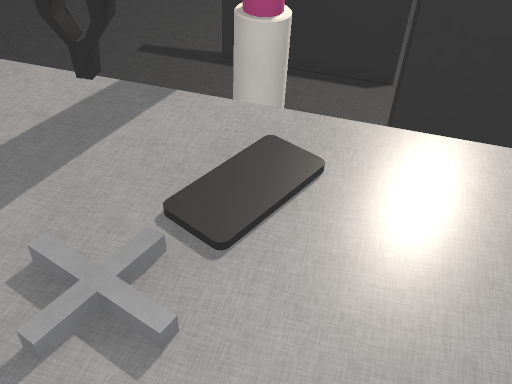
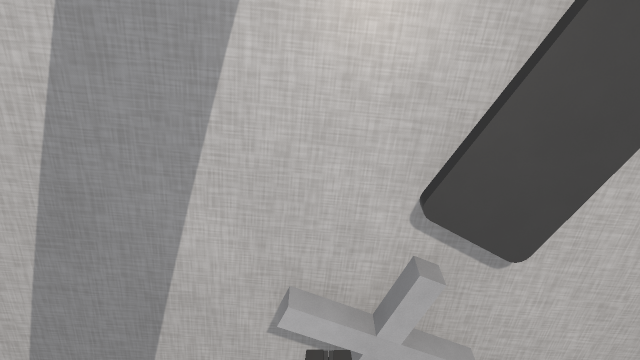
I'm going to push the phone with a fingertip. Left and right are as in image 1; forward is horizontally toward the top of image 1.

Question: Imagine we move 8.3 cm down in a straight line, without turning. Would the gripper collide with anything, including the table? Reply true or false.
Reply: false
